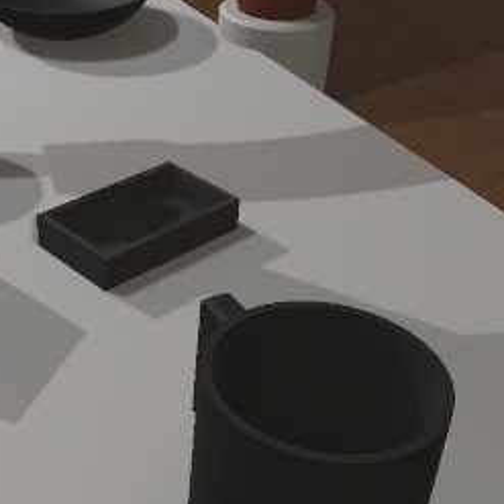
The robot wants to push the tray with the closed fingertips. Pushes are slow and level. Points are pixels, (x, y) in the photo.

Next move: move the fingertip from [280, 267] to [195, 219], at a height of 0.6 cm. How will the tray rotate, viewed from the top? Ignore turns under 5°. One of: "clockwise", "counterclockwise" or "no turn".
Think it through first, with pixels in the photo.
In the photo, it goes mostly left.
The center of mass is at [139, 226].
The push's line passes above the center of mass.
Pushing left, above the center of mass, turns it counterclockwise.
Answer: counterclockwise
